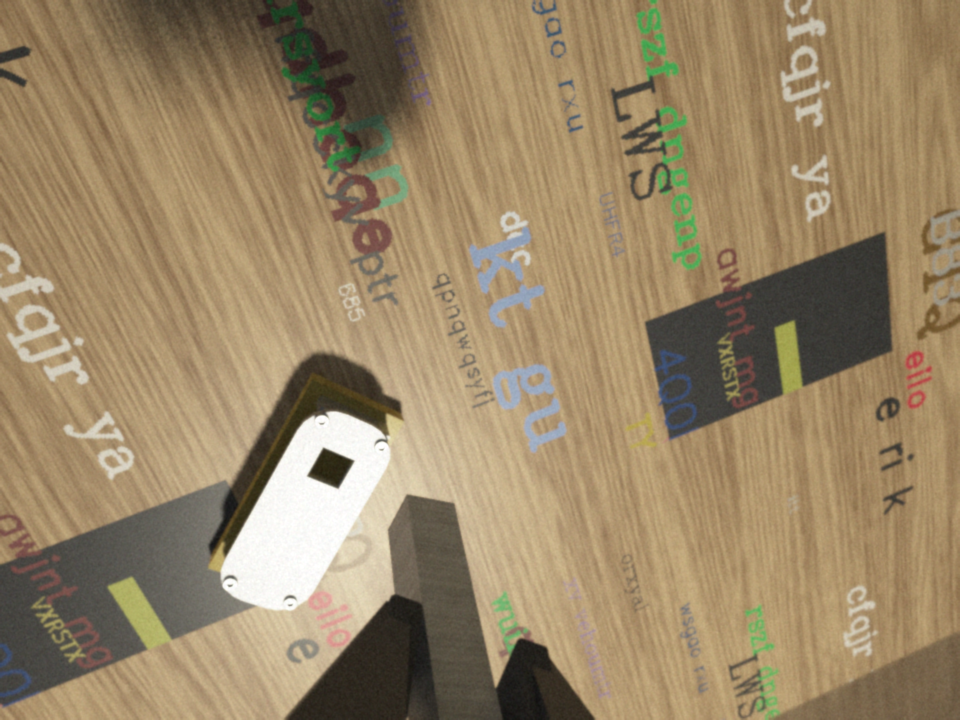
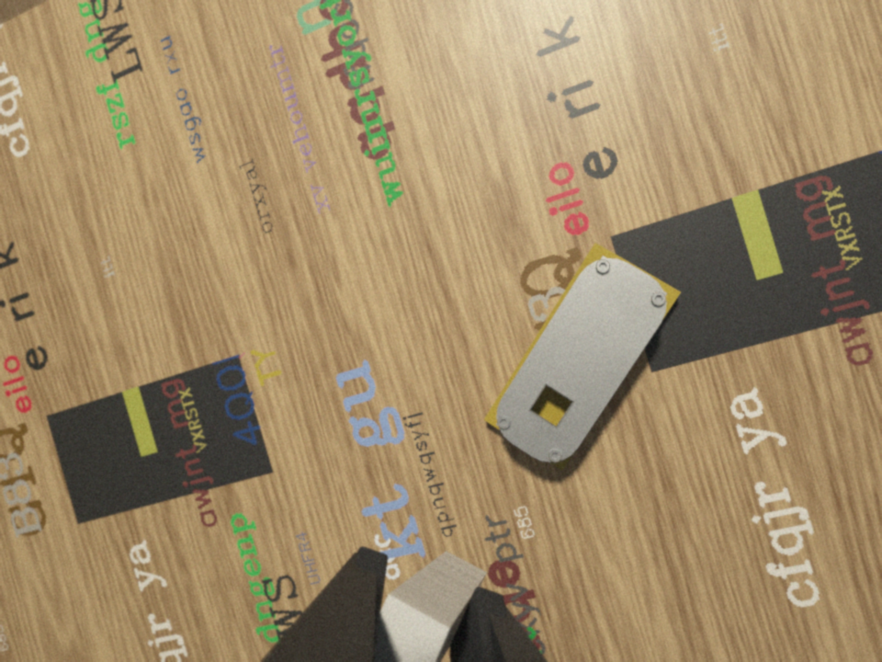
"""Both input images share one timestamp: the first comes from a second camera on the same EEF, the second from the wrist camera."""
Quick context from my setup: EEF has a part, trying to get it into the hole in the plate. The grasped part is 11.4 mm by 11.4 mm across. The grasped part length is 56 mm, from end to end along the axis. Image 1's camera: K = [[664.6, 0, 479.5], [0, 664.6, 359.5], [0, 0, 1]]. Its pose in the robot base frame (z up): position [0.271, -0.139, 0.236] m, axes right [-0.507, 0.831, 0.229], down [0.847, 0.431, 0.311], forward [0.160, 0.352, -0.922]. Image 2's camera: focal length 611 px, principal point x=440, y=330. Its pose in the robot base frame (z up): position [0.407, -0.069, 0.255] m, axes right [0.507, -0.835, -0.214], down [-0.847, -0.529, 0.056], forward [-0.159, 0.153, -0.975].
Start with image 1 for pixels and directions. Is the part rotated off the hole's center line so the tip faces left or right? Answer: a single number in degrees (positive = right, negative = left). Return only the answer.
3
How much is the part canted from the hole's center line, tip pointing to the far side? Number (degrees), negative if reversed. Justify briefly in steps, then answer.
If it were straight, the part would be seen about 33° from end-on
It's seen about 48° from end-on
Its back end leans 48 - 33 = 15° to the far side, so its tip points to the near side
=> -15
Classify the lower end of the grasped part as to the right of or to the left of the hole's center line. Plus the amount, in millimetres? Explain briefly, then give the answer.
Tip at x=420, y=516, hole at x=330, y=468
Gap along the axis ≈ 86.1 mm
Pushed straight in, it lands at x=383, y=383
Its miss has a component of 64.6 px right
Scale that way ≈ 2.95 px/mm
Offset = 64.6 / 2.95 = 21.9 mm
=> 21.9 mm right
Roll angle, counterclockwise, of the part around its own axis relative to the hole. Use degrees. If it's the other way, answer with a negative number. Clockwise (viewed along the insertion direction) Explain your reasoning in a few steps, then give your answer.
Across its tip, its midline runs from x=397, y=512 to x=444, y=520
Matched to the hole, that would run from x=398, y=509 to x=442, y=523
So it's rolled about 9° counterclockwise
=> 9
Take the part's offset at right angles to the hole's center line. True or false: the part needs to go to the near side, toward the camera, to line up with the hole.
False
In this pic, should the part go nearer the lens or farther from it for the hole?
Farther
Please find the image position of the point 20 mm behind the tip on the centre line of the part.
x=433, y=591
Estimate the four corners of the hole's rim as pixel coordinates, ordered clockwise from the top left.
x=323, y=448, x=354, y=461, x=338, y=488, x=307, y=476
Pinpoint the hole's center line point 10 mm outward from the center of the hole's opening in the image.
x=331, y=482
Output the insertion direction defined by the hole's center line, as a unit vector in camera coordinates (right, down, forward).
[-0.23, -0.31, 0.92]
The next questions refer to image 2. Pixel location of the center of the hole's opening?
x=551, y=406
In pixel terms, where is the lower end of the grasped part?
x=457, y=583
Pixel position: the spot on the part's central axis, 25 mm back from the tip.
x=438, y=604
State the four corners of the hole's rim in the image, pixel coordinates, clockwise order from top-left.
x=545, y=385, x=572, y=402, x=556, y=427, x=529, y=410
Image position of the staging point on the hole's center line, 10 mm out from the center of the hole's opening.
x=549, y=411
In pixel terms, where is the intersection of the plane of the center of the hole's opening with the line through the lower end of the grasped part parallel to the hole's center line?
x=498, y=481
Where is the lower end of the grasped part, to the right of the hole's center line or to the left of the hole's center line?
Left
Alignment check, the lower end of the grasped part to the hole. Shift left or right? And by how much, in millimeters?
19.8 mm right
